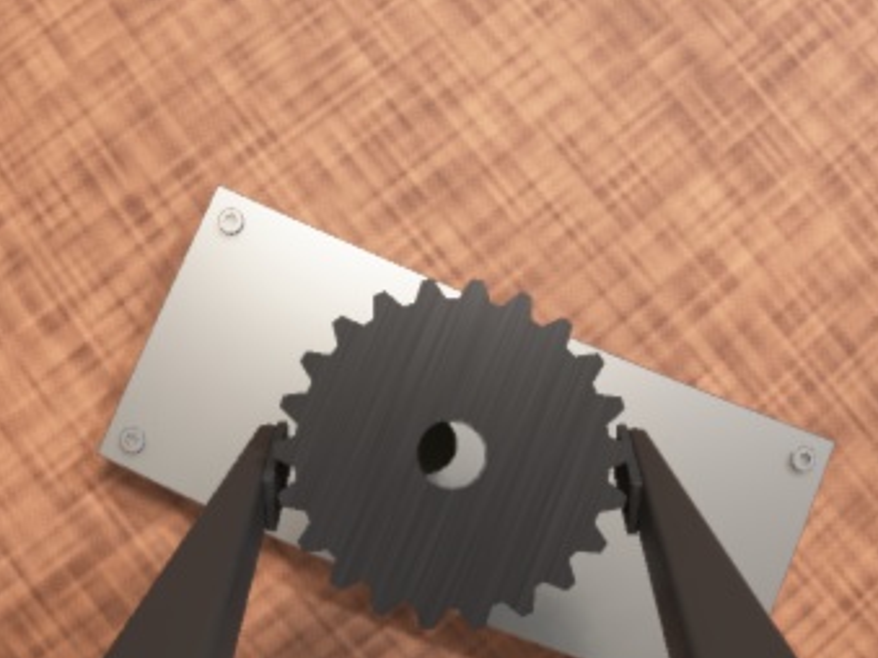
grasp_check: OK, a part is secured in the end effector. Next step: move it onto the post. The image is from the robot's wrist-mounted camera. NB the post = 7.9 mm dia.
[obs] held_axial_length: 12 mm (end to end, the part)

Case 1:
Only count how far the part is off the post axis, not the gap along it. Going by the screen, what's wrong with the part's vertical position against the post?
It's low
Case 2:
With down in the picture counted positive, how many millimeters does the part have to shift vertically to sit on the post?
-1.3 mm
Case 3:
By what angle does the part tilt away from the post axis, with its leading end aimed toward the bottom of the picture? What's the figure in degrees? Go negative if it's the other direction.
+2
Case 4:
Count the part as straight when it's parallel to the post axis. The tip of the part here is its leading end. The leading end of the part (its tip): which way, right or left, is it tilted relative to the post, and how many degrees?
Right, 3°
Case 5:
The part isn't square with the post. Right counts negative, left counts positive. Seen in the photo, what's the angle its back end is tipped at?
3°
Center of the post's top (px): [426, 443]
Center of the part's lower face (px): [452, 454]
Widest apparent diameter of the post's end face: 61 px
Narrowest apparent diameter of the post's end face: 60 px
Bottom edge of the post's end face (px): [426, 473]
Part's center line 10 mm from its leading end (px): [452, 454]
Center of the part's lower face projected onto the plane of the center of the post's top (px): [451, 453]
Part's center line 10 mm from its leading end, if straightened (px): [456, 457]
